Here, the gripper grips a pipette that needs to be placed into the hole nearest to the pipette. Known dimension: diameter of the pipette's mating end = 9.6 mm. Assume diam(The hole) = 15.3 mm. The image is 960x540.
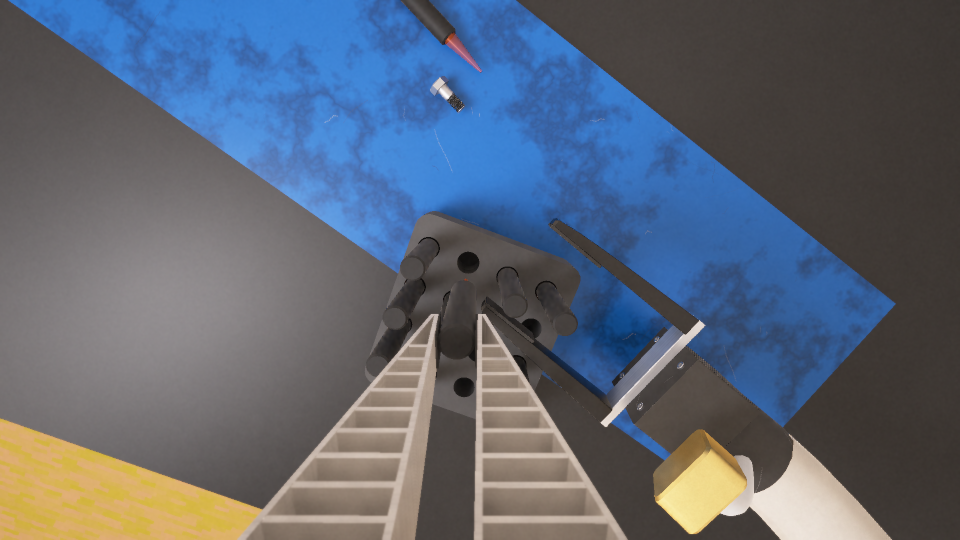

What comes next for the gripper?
It's lined up and straight, so guide it straight in.
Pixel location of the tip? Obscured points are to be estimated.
(465, 280)
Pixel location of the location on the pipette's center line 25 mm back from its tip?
(464, 290)
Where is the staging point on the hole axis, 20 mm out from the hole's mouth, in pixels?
(467, 267)
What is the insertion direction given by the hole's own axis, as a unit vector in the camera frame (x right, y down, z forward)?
[0.00, -0.18, 0.98]
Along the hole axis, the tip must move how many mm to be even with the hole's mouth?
Hard to tell when looking along the axis: about 41 to 75 mm. A side view would settle it.
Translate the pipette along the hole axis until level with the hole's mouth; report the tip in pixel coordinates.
(468, 265)
